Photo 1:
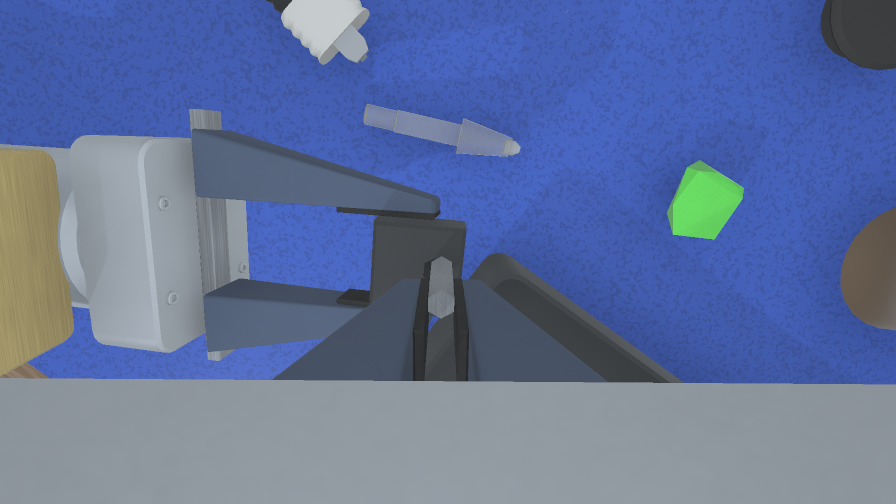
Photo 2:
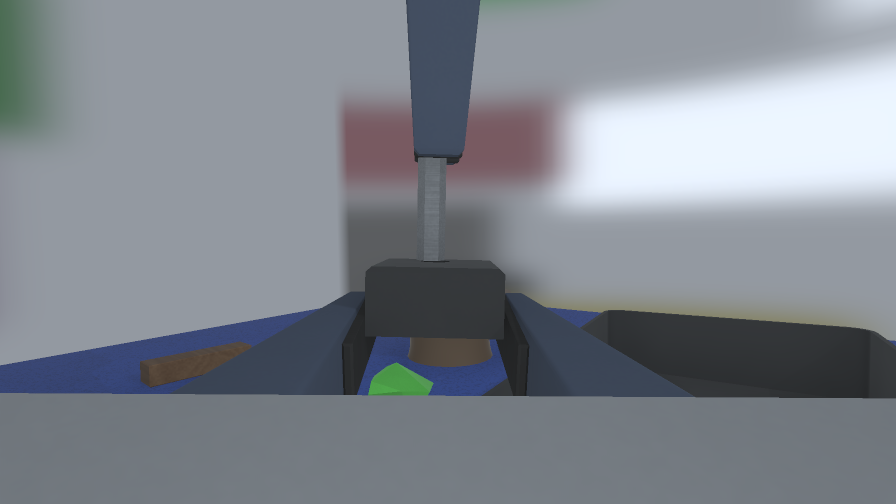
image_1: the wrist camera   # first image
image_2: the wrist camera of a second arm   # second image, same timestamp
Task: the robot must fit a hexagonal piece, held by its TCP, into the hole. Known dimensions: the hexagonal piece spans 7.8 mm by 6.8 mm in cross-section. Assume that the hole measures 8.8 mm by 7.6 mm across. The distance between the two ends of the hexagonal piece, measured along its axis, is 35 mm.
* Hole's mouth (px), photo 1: (434, 270)
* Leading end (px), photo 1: (441, 267)
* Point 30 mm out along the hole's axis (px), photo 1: (432, 301)
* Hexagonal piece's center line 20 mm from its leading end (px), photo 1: (441, 286)
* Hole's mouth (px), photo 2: (435, 261)
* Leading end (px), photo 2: (430, 260)
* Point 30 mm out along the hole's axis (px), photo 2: (437, 150)
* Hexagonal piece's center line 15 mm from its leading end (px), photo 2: (431, 206)
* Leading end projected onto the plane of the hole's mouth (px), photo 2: (430, 260)
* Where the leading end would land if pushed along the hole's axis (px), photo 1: (441, 267)
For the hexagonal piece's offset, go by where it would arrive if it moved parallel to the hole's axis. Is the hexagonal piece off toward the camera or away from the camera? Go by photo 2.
away from the camera
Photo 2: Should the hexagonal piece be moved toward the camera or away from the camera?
toward the camera
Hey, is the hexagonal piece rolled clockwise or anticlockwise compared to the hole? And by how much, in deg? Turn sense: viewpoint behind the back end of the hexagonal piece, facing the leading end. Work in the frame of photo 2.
4.6 degrees anticlockwise
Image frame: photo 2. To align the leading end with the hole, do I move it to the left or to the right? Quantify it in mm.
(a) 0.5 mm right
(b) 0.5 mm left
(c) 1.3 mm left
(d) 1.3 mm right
d
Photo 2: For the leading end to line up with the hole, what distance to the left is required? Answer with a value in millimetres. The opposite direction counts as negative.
-1.3
